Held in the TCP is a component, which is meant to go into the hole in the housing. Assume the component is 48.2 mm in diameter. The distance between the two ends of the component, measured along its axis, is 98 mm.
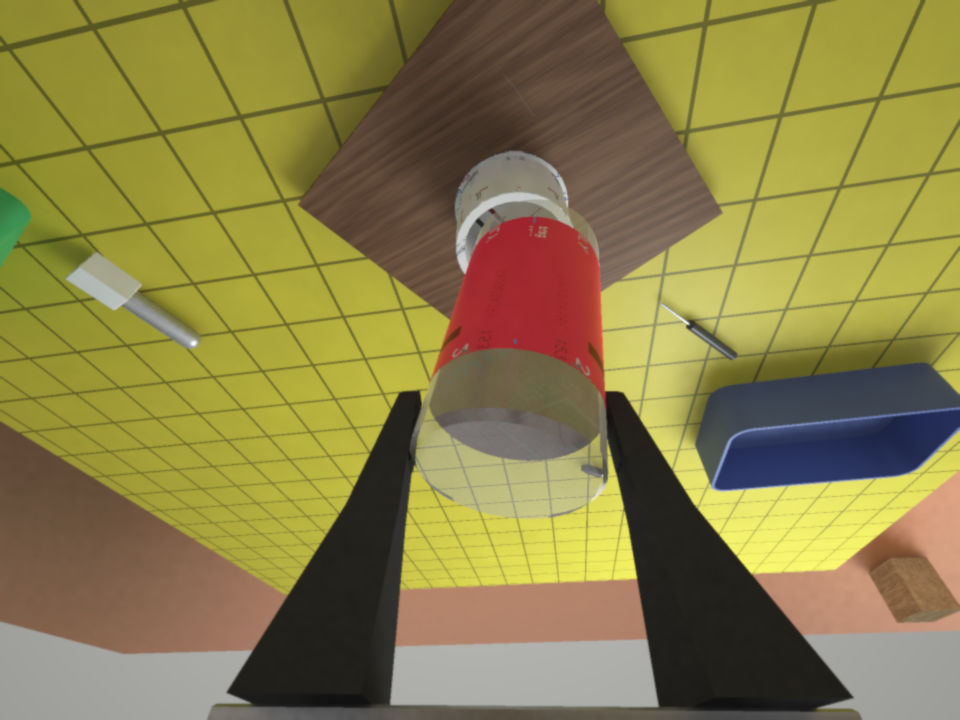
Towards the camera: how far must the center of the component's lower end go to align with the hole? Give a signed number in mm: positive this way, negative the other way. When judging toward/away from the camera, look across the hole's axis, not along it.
-22.3
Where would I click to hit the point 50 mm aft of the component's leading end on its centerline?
(523, 341)
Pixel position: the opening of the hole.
(515, 249)
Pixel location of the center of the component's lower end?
(535, 255)
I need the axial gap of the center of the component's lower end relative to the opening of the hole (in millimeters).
42.3 mm
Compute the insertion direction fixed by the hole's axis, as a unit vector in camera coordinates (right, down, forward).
[0.01, -0.72, 0.69]
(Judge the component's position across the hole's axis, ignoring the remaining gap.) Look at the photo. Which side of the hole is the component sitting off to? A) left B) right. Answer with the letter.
B
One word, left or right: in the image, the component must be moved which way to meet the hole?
left
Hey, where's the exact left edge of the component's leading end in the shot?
(481, 259)
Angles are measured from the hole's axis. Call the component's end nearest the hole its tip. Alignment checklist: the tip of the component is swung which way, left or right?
right
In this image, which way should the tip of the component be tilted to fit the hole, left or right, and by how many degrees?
Left, 9 degrees
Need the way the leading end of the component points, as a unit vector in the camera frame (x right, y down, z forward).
[0.17, -0.71, 0.68]
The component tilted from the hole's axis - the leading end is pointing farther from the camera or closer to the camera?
Farther
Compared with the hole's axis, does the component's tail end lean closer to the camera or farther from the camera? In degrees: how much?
Closer, 2 degrees
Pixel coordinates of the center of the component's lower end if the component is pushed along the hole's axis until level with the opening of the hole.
(527, 205)
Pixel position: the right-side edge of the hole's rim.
(565, 241)
